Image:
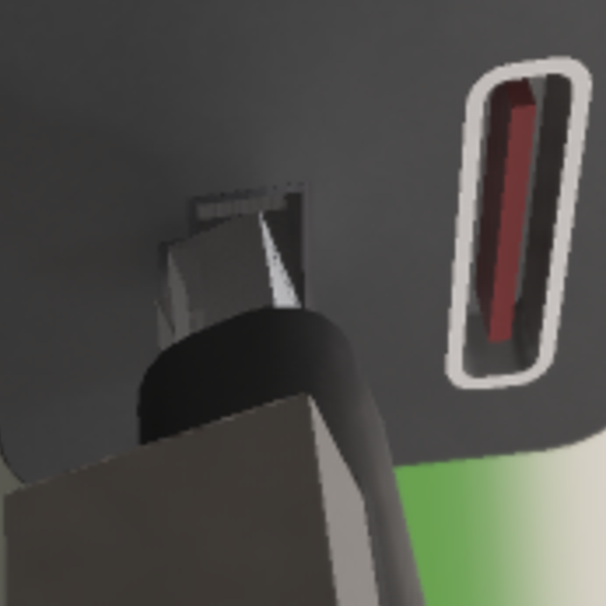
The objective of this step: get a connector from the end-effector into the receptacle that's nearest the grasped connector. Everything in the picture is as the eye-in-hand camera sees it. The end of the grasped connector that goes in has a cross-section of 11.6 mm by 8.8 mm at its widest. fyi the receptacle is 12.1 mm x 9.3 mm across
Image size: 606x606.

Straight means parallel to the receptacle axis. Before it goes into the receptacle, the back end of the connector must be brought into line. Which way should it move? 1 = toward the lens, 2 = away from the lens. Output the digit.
2
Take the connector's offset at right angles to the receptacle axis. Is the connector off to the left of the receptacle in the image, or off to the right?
It's off to the left.
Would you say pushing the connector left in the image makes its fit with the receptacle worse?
Yes
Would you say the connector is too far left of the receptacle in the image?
Yes
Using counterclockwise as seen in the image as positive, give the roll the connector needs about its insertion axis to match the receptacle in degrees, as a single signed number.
-18
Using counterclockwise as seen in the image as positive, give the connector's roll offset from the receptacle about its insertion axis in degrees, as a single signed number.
18
